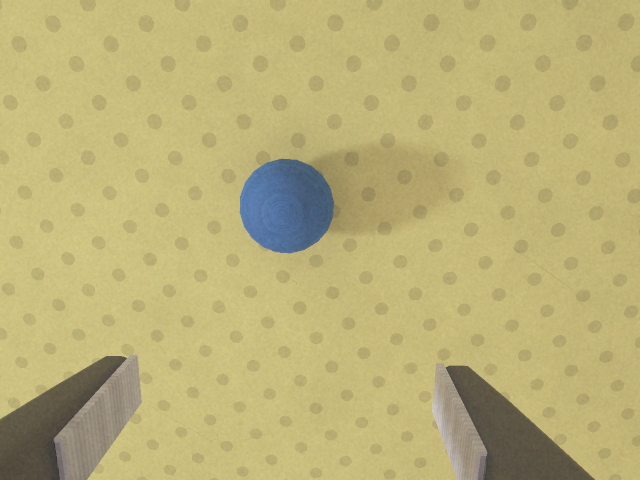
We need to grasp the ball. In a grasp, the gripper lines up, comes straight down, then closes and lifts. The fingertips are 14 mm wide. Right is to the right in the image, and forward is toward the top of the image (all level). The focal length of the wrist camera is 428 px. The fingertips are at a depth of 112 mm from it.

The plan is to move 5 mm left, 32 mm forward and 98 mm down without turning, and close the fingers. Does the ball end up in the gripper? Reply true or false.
true

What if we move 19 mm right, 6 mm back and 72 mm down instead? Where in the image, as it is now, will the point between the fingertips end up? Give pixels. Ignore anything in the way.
(346, 301)

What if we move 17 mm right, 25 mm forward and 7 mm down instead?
(350, 283)
